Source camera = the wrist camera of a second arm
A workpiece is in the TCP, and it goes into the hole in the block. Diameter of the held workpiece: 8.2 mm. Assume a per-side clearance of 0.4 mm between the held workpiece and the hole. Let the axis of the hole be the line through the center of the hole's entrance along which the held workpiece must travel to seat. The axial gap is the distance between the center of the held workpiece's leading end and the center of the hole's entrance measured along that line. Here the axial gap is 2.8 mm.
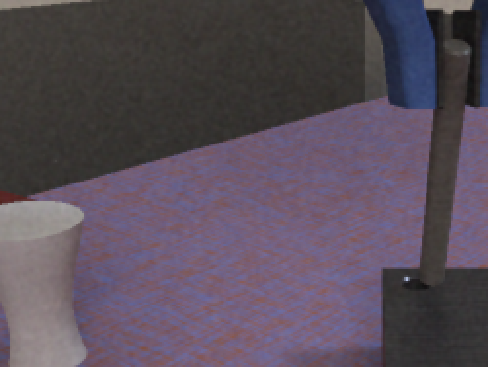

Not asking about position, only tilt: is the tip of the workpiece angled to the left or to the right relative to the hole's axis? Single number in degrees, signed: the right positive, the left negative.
-3.1
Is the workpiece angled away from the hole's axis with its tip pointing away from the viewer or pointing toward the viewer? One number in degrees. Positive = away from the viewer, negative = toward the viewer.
15.1
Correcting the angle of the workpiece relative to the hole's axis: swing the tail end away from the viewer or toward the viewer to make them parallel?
Away
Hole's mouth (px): (416, 283)
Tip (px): (431, 278)
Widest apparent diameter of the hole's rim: 28 px
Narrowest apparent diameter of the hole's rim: 12 px
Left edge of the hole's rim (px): (402, 282)
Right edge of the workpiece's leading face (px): (441, 279)
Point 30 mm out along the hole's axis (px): (418, 193)
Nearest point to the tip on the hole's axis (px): (416, 275)
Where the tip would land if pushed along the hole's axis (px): (430, 286)
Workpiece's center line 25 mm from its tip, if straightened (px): (433, 203)
